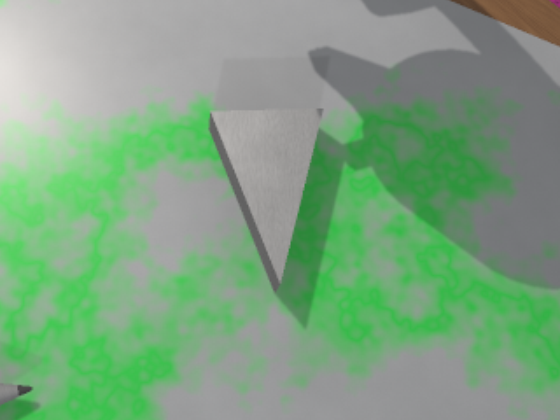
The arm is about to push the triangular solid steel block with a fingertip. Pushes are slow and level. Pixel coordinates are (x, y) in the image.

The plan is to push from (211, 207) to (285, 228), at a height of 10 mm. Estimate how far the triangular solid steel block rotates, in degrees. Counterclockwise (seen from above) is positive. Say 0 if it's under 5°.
32
